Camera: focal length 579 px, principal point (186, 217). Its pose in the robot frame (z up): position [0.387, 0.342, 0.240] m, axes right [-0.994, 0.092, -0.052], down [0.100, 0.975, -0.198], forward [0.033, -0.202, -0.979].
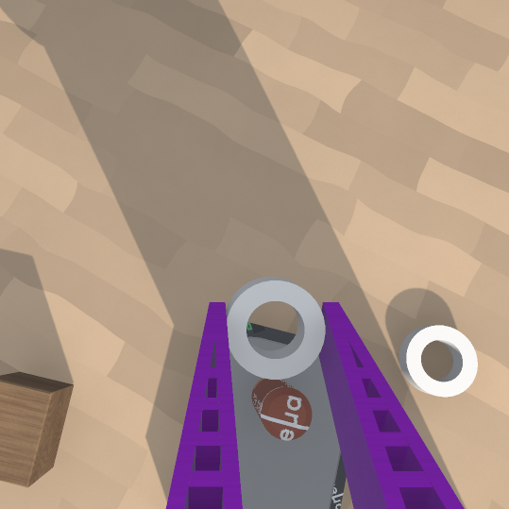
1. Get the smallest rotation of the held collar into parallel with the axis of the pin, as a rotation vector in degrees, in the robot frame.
[12, 2, 0]
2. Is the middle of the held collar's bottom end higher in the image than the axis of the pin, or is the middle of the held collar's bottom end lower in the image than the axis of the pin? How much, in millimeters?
24.9 mm higher
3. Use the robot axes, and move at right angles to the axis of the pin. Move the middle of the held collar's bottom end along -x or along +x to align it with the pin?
-x
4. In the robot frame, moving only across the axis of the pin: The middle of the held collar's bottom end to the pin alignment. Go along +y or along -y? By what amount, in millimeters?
25.1 mm +y
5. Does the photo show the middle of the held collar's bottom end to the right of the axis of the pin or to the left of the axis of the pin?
left
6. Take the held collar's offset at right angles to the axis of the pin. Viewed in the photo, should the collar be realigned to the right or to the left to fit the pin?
Right
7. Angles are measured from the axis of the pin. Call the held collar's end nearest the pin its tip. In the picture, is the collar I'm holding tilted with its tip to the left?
Yes
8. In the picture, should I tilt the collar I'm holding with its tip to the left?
No
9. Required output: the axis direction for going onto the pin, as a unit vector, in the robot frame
[0.00, 0.00, -1.00]
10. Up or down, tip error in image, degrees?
Up 12.1°
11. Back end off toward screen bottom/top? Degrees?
Toward screen bottom, 12.1°
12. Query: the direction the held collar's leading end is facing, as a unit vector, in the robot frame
[0.03, -0.21, -0.98]
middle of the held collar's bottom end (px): (270, 323)
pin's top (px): (287, 414)
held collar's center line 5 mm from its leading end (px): (273, 326)
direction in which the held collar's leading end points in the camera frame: [0.00, -0.01, 1.00]
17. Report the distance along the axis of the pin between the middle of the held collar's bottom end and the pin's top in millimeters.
Unclear from nearly end-on: probably 0 to 14 mm. A look from the side would settle it.
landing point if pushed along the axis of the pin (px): (269, 323)
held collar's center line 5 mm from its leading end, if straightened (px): (272, 322)
